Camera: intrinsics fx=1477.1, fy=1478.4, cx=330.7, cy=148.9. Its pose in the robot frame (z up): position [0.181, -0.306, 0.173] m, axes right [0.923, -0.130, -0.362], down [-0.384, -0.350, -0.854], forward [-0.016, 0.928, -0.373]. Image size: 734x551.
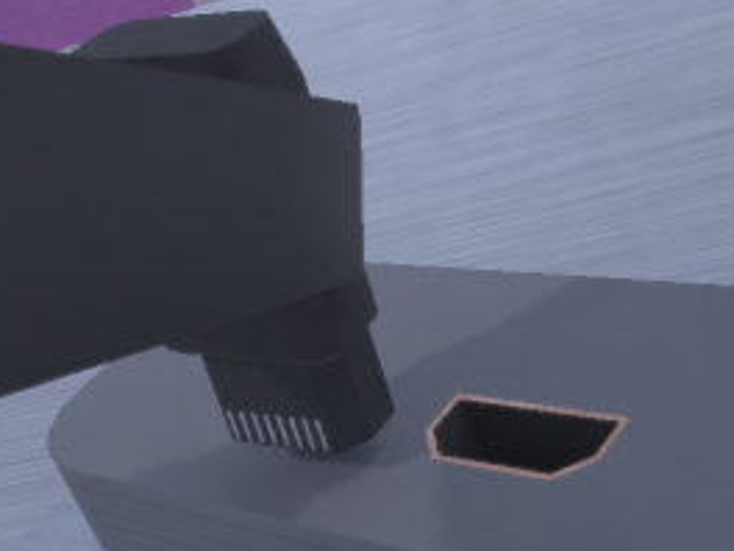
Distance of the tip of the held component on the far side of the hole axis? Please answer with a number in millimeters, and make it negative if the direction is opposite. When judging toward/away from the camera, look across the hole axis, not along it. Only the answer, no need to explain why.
11.0

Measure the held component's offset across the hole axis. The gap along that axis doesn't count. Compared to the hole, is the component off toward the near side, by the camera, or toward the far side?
Toward the far side, 11.0 mm.

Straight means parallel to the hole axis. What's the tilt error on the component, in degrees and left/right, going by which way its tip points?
5° left

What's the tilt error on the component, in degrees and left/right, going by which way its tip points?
5° left

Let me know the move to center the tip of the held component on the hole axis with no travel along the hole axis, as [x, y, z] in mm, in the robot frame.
[18.7, -10.1, 0.0]

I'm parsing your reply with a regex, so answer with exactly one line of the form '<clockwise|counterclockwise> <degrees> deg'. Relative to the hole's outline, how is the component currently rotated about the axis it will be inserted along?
counterclockwise 7 deg

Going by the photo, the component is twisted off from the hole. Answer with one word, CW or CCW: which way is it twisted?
CCW

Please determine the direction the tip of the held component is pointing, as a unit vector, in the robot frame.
[-0.09, 0.00, -1.00]

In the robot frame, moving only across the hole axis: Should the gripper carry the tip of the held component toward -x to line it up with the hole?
No

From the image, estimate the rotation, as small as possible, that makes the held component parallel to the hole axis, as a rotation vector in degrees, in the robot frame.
[0, -5, 0]
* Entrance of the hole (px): [514, 436]
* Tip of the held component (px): [303, 426]
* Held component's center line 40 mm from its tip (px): [173, 58]
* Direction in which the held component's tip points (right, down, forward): [0.28, 0.88, 0.37]
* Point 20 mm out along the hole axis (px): [443, 259]
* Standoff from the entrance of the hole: 3.6 mm
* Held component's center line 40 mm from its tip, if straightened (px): [136, 72]
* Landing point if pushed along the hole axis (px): [316, 454]
